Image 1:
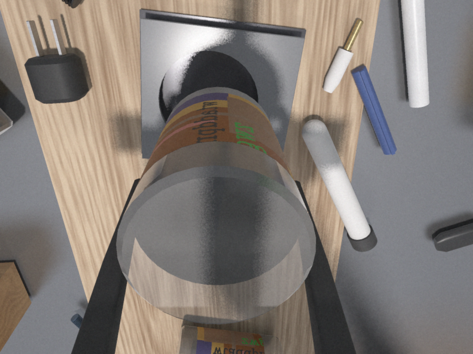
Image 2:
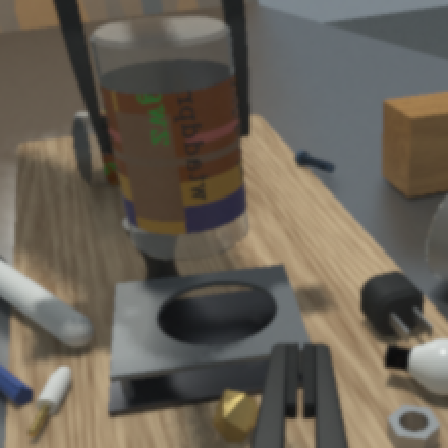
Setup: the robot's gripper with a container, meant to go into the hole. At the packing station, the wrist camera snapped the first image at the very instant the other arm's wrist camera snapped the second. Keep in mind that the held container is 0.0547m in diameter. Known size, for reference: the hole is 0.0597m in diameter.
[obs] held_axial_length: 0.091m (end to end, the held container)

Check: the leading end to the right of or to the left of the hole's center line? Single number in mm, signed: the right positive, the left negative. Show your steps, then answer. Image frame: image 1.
Leading end at (218, 140), hole at (208, 103)
Gap along the axis ≈ 38.7 mm
Pushed straight in, it lands at (219, 117)
Its miss has a component of 11.7 px to the right
Scale that way ≈ 1.66 px/mm
Offset = 11.7 / 1.66 = 7.0 mm
Final answer: +7.0
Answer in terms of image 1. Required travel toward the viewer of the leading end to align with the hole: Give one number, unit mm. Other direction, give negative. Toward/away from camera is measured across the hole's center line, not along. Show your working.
Image 1: leading end at (218, 140), hole at (208, 103)
Image 2: leading end at (191, 234), hole at (217, 310)
Let g be the gap along the axis, d the offset away from image 1's camera, and s the offset to the right in image 1
s ≈ 7.0 mm
In image 1 it looks 17.5 mm out along the axis: 0.26 g + 0.96 d - 0.06 s = 17.5
In image 2 it looks 37.1 mm out along the axis: 0.85 g + 0.53 d - 0.01 s = 37.1
Solving: g = 38.6 mm, d = 8.2 mm
Final answer: +8.2
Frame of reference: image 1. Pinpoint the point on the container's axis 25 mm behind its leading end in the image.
(218, 160)
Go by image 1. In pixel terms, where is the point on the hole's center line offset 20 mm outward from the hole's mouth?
(207, 112)
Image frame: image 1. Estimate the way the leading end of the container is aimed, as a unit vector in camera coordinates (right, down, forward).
[-0.04, -0.46, 0.89]
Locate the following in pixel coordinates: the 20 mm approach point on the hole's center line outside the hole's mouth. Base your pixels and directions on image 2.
(212, 275)
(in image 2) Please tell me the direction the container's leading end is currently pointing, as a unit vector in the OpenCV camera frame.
[0.02, 0.82, 0.57]
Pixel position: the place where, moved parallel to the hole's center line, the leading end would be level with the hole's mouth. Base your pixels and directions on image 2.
(201, 304)
